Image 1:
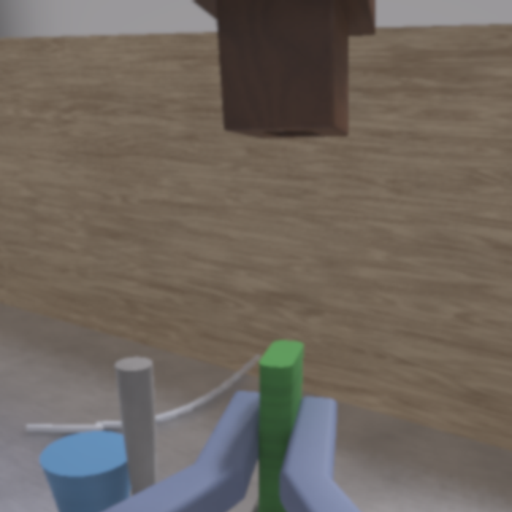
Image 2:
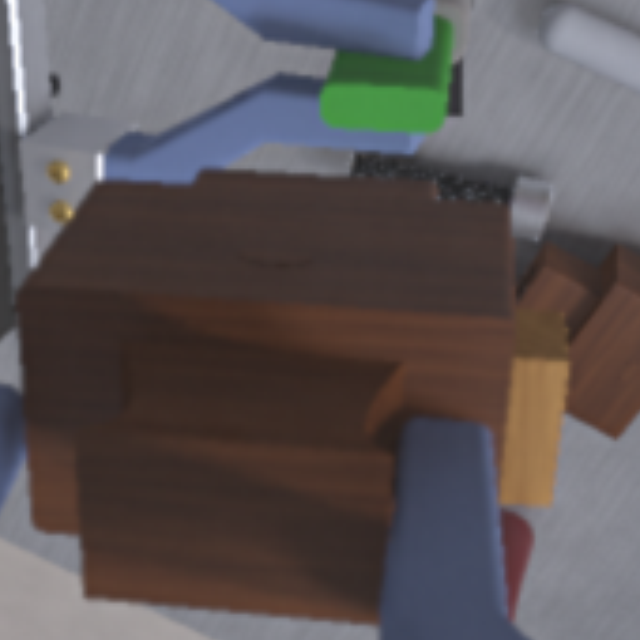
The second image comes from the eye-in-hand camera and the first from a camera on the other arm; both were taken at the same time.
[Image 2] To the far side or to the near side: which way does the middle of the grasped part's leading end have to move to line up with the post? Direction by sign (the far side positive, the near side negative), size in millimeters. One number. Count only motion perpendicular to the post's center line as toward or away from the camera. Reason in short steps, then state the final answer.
Image 2: leading end at (314, 241), post at (382, 108)
Image 1: leading end at (292, 133), post at (282, 352)
Let g be the gap along the axis, d the offset away from image 2's camera, and s the offset to the right in image 2
s ≈ -5.0 mm
In image 2 it looks 18.7 mm out along the axis: 0.35 g + 0.94 d + 0.03 s = 18.7
In image 1 it looks 41.5 mm out along the axis: 0.95 g - 0.11 d + 0.28 s = 41.5
Solving: g = 45.5 mm, d = 3.1 mm
Answer: -3.1
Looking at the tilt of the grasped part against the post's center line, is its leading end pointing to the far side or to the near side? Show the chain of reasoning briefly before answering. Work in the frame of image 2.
If it were straight, the grasped part would be seen about 26° from end-on
It's seen about 23° from end-on
Its tail end leans 26 - 23 = 3° to the near side, so its leading end points to the far side
Answer: Far side
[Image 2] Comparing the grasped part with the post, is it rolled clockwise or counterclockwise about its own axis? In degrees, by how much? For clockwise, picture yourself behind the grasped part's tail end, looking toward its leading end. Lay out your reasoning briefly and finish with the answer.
Across its leading end, its midline runs from (196, 234) to (433, 249)
Matched to the post, that would run from (196, 234) to (433, 249)
So it's rolled about 0°
Answer: 0 degrees
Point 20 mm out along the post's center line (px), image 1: (284, 262)
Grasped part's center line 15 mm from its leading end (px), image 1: (290, 45)
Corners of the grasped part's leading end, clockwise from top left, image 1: (221, 130), (333, 127), (349, 136), (261, 138)
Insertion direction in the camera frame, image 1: [-0.04, 0.94, 0.34]
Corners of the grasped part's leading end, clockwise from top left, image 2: (196, 166), (438, 180), (428, 315), (197, 299)
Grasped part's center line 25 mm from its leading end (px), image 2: (291, 321)
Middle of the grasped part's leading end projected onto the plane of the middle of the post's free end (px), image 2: (346, 120)
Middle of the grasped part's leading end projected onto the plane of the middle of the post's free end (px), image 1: (288, 361)
